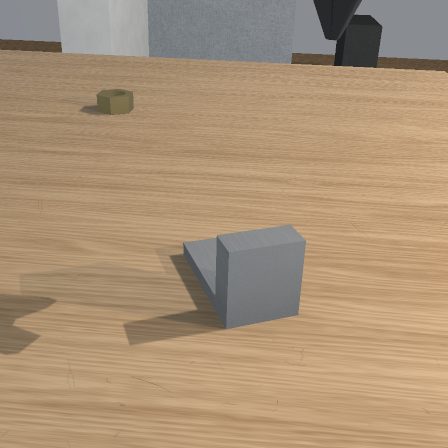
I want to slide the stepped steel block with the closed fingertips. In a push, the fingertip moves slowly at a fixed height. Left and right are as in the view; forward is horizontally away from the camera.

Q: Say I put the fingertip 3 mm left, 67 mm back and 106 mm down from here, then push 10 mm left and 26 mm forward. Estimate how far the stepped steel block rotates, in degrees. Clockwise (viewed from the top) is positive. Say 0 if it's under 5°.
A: -17
